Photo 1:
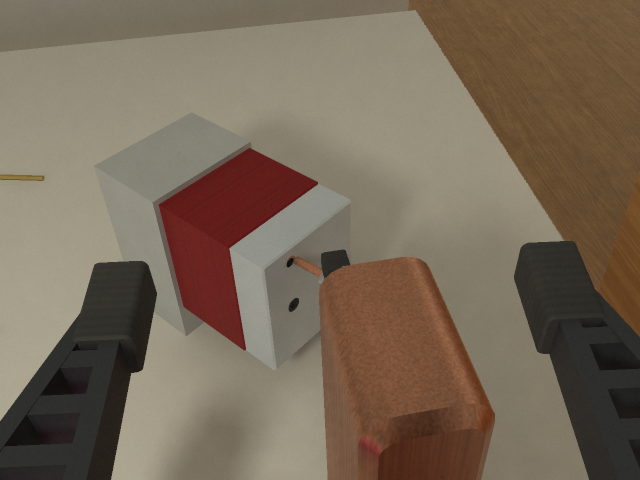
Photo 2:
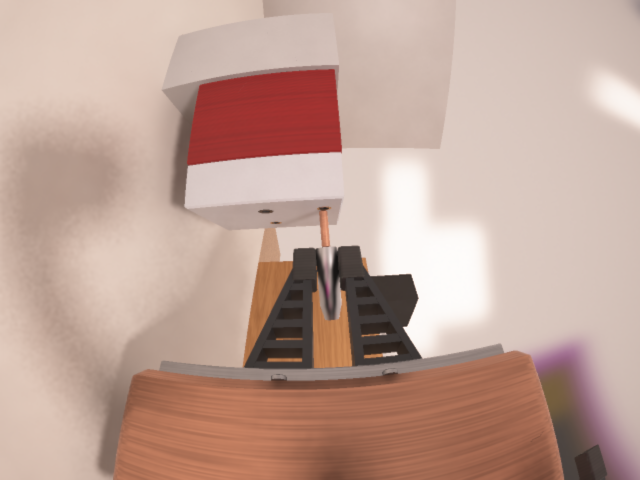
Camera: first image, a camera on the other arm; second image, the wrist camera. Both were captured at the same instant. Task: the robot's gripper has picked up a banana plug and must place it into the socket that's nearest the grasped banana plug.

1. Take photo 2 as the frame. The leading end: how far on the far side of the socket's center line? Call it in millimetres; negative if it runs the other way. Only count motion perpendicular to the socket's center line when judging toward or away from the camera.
3

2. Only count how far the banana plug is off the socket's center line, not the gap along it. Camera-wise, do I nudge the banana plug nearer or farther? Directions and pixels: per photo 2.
nearer

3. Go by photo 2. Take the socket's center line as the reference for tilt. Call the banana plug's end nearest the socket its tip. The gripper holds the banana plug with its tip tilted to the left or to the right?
The tip is tilted to the left.

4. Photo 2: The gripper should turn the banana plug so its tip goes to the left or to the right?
So the tip goes to the right.

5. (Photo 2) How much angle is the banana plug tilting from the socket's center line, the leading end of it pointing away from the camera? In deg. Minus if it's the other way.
-0.8
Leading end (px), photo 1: (295, 259)
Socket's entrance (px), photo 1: (290, 262)
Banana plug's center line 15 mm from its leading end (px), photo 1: (320, 273)
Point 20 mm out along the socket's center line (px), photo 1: (323, 282)
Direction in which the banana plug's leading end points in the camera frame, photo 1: [-0.76, -0.38, 0.53]
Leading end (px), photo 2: (323, 210)
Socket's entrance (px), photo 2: (324, 208)
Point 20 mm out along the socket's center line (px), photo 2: (326, 251)
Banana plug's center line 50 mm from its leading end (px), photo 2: (331, 315)
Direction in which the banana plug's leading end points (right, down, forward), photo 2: [-0.08, -0.99, 0.12]
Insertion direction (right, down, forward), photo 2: [-0.05, -0.99, 0.13]
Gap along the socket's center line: 0 mm
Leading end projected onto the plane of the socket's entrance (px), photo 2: (323, 210)
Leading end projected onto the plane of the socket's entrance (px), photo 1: (295, 259)

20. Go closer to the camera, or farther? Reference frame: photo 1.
Closer.
